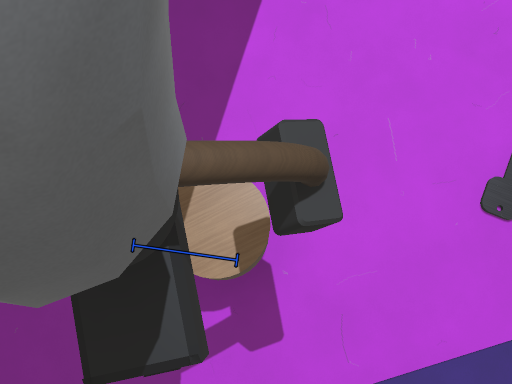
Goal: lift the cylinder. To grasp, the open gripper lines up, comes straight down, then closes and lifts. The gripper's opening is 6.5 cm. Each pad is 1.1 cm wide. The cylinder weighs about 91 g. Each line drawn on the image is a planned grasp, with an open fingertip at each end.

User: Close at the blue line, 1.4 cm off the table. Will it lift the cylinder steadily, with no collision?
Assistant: No.
